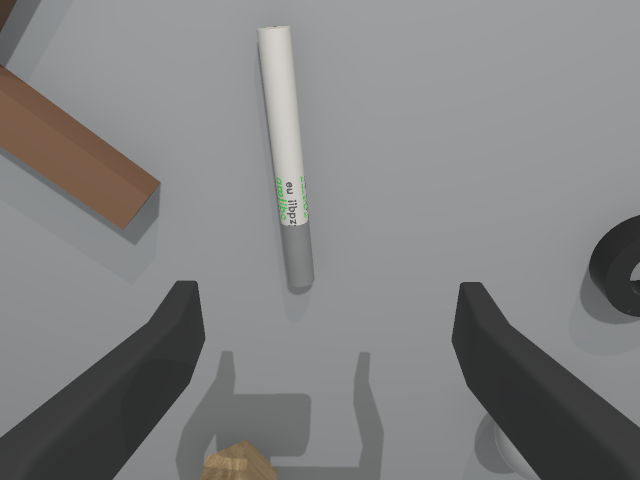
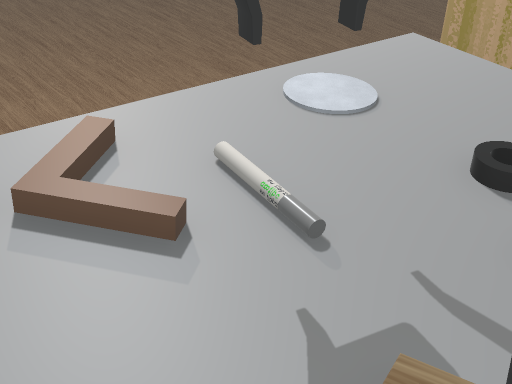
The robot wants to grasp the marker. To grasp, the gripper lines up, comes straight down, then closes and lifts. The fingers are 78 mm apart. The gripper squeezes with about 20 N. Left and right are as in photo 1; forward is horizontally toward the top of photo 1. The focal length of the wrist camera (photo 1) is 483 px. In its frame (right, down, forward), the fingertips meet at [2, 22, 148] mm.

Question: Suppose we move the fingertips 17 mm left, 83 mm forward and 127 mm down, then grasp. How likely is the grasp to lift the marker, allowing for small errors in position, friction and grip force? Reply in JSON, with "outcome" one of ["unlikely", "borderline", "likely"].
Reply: {"outcome": "unlikely"}
